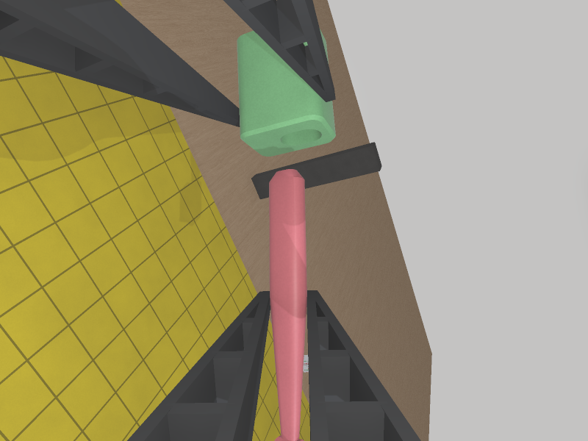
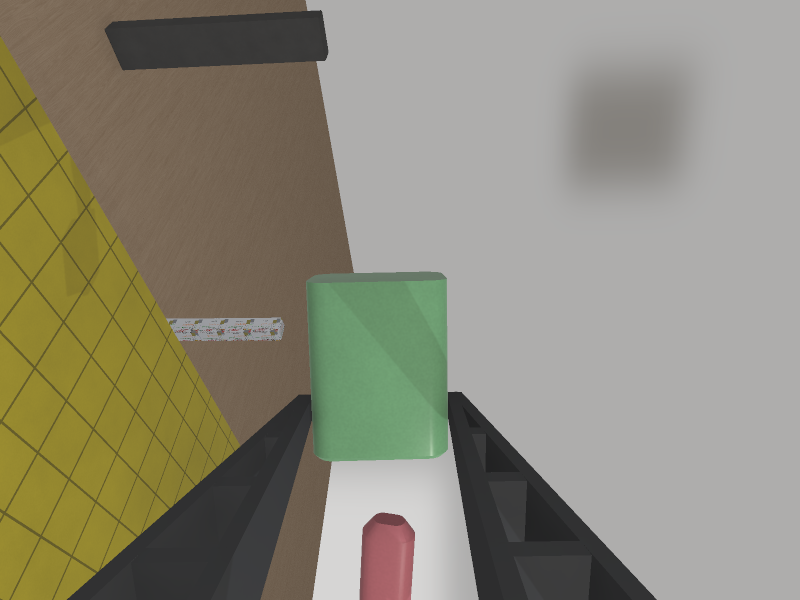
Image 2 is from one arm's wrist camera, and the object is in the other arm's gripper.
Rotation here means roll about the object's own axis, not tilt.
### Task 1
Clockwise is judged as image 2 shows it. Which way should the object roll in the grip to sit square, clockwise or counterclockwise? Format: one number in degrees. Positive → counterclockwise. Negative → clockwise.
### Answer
31
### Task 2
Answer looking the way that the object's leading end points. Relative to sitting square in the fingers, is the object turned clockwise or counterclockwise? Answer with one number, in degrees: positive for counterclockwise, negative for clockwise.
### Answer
31
